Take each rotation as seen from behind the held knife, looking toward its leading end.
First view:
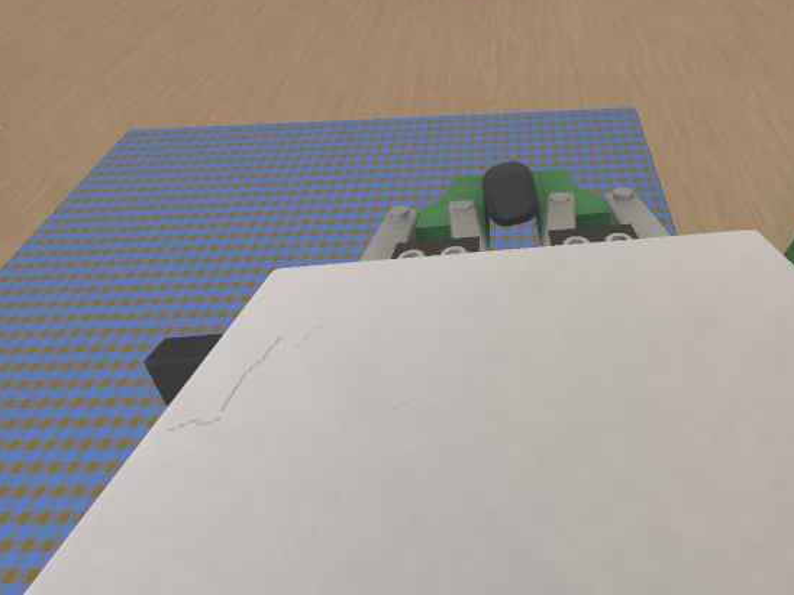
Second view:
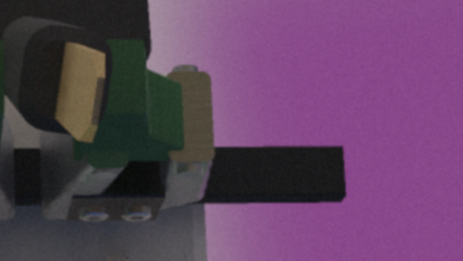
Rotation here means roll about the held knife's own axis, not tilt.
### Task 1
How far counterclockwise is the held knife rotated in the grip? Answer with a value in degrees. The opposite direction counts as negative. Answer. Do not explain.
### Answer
8
